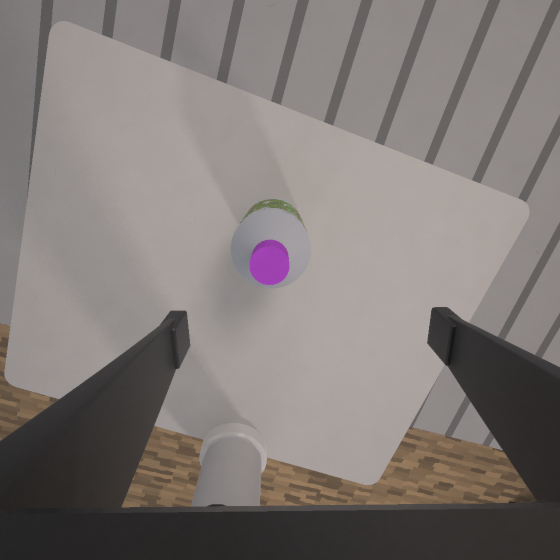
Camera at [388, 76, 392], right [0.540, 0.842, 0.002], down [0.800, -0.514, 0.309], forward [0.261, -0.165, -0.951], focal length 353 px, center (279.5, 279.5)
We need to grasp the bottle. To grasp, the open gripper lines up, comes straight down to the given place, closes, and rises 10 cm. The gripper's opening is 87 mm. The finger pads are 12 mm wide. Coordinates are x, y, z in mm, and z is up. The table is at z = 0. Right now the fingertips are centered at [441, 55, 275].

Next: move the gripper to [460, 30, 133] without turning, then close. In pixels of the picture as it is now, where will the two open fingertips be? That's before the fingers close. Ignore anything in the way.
[223, 282] and [335, 281]

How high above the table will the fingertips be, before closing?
133 mm

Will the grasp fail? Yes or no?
Yes

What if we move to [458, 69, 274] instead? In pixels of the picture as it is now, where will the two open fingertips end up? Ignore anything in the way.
[248, 345] and [482, 342]

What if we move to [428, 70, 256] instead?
[210, 266] and [429, 263]

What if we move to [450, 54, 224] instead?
[222, 300] and [393, 298]

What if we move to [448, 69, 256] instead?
[237, 306] and [447, 304]

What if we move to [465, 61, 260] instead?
[243, 351] and [451, 348]

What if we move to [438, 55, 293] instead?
[170, 348] and [448, 344]

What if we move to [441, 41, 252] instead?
[174, 321] and [376, 319]

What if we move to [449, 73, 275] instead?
[243, 323] and [484, 320]
